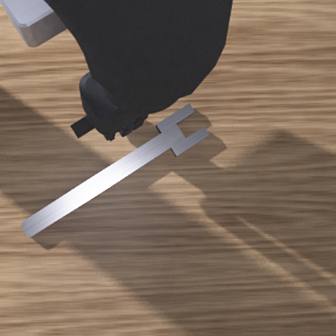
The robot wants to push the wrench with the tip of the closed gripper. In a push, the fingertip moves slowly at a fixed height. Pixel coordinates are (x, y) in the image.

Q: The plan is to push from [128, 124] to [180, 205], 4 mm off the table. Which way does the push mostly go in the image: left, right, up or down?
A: down

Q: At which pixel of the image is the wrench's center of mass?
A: [120, 169]

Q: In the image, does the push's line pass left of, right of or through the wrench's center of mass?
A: Right of it

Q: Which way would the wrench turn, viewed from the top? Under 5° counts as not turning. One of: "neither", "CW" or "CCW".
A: CW
